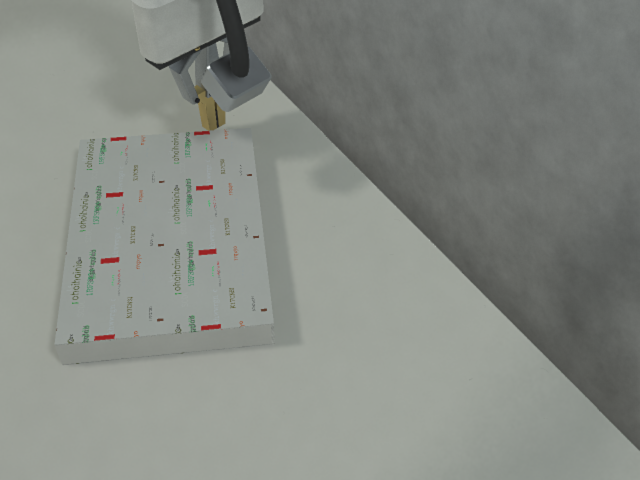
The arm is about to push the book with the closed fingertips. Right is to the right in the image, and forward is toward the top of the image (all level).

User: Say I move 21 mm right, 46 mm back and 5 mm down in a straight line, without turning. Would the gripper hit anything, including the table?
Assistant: Yes.
